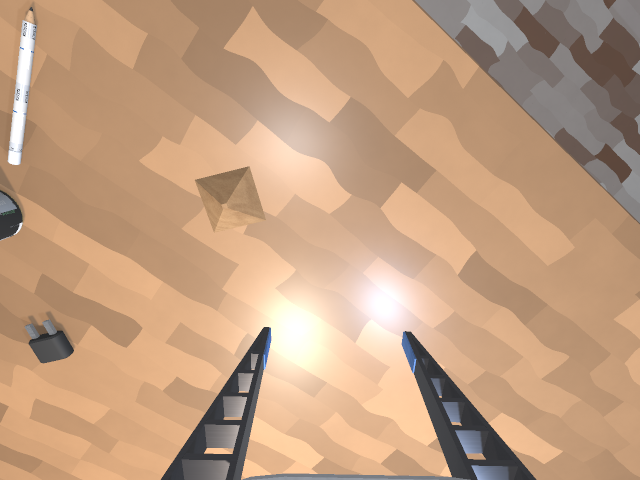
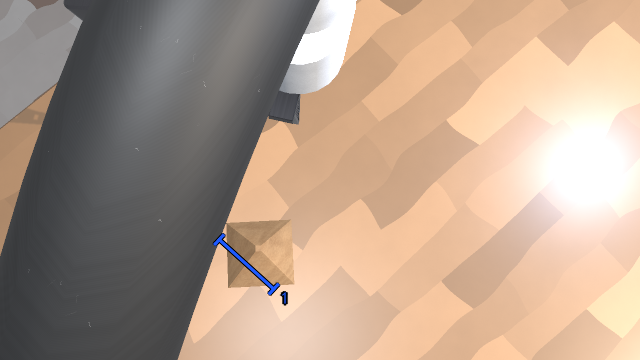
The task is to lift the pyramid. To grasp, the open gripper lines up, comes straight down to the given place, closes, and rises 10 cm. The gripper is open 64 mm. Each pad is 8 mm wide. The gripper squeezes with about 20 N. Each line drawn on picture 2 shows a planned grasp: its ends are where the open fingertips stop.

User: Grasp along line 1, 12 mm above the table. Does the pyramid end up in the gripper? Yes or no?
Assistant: No
